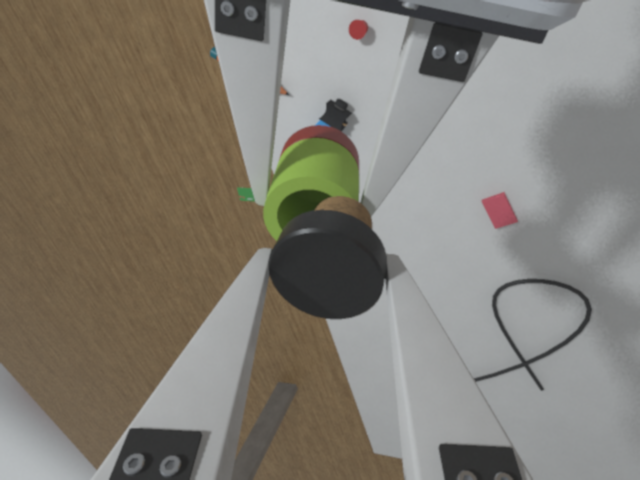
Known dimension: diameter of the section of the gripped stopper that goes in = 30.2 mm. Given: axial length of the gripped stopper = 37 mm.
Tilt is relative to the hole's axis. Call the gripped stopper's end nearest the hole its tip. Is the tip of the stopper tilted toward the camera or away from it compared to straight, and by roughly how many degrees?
Away from the camera, 1.9°
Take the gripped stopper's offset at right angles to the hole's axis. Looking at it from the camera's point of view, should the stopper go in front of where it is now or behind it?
behind
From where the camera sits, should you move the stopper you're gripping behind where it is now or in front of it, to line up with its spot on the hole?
Behind
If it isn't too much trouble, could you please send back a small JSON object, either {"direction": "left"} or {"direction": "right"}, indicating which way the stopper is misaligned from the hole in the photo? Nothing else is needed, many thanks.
{"direction": "right"}
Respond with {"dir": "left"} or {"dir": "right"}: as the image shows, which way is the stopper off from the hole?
{"dir": "right"}
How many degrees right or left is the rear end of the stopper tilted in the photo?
8.5° left.
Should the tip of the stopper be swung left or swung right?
It should be swung left.
